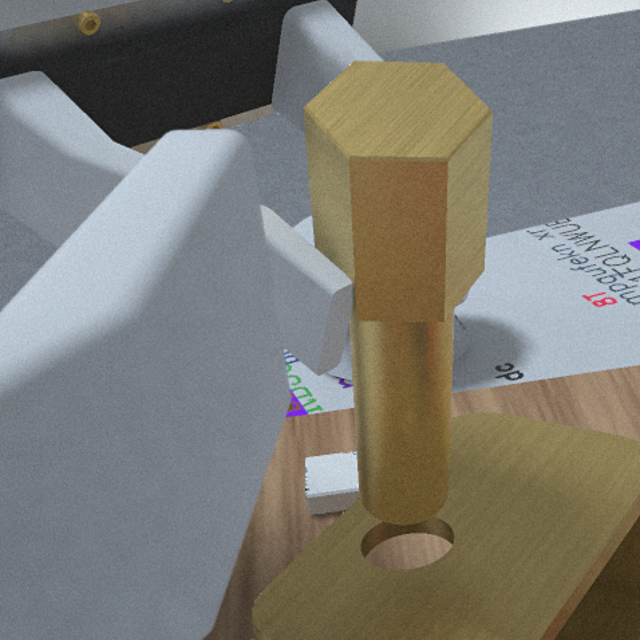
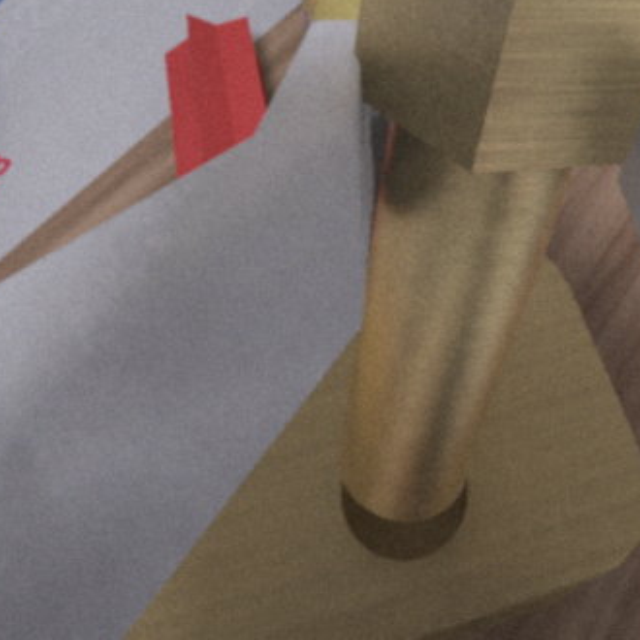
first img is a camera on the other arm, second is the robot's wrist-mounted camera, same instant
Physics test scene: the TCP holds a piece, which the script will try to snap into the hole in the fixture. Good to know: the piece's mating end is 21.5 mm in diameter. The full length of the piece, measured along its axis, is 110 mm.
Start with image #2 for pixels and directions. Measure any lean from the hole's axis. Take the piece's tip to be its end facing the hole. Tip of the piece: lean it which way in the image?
Right
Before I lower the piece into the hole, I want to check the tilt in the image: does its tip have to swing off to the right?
Yes
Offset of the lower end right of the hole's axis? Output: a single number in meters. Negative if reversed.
+0.0002
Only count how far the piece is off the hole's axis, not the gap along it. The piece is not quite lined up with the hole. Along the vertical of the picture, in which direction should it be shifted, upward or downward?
Downward
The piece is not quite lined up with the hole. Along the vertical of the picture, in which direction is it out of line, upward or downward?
Upward
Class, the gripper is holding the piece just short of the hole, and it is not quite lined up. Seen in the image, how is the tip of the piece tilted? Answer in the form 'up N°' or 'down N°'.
down 19°
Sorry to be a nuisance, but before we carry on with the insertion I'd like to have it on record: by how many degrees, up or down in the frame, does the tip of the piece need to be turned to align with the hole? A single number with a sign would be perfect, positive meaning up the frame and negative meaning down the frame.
+19°
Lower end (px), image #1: (404, 488)
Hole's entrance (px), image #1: (407, 541)
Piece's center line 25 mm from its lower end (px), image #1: (403, 421)
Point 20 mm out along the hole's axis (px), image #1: (398, 472)
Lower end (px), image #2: (402, 458)
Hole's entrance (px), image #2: (404, 490)
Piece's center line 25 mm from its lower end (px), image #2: (427, 361)
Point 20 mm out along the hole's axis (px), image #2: (400, 463)
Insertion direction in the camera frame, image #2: [0.01, 0.55, 0.83]
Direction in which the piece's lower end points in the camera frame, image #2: [-0.16, 0.78, 0.60]
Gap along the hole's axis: 0.0164 m
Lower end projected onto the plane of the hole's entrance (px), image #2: (405, 480)
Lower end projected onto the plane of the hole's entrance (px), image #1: (411, 544)
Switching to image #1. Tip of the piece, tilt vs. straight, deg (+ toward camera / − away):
-21°
